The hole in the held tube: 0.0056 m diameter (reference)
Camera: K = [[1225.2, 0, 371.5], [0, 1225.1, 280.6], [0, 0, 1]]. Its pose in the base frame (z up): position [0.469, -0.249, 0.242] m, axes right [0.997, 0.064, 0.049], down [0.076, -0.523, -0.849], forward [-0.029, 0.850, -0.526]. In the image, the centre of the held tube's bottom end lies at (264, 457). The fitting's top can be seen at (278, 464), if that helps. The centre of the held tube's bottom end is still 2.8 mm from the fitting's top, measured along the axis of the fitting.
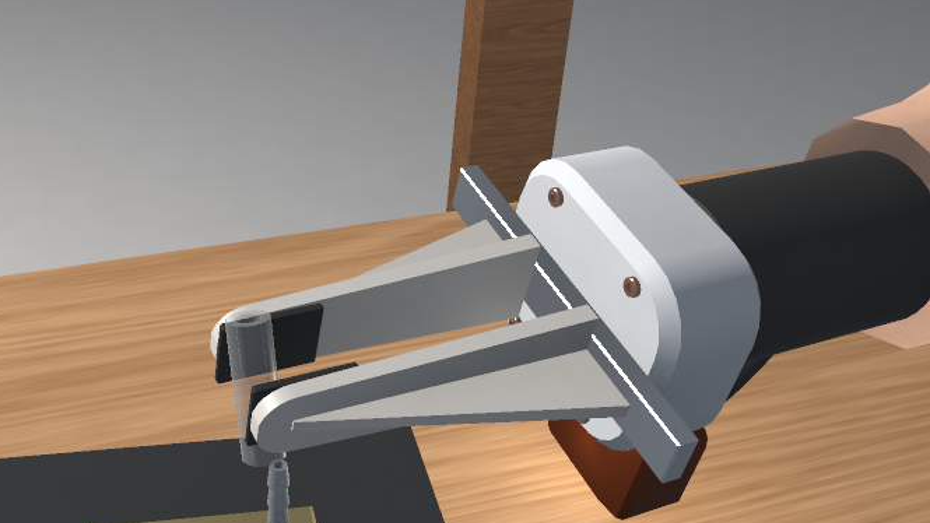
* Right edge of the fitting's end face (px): (287, 464)
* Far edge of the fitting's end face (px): (278, 459)
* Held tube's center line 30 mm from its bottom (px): (249, 335)
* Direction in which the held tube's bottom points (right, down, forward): [0.08, 0.94, 0.33]
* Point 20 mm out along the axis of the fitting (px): (279, 395)
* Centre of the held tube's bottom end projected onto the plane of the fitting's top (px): (264, 466)
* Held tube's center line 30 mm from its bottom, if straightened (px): (264, 349)

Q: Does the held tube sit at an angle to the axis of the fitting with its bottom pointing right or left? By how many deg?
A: Right, 6°

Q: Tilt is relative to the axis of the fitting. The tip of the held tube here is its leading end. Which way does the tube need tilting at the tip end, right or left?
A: Left

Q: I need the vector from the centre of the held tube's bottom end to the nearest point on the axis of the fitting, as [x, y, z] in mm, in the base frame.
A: [3.2, 1.0, 0.0]

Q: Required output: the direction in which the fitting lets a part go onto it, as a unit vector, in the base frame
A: [0.00, 0.00, -1.00]

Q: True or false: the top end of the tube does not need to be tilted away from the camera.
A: True

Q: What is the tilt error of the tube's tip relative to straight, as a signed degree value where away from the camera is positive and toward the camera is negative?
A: -13°

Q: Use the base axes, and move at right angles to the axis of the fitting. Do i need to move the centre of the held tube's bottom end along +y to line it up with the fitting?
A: Yes
